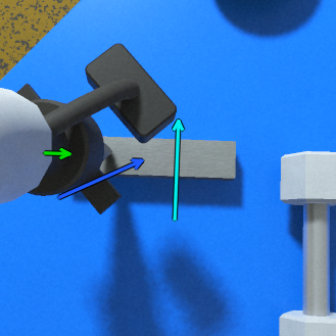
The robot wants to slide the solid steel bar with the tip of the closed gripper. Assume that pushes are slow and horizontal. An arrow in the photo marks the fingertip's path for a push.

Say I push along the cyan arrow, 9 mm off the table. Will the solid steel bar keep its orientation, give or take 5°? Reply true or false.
false
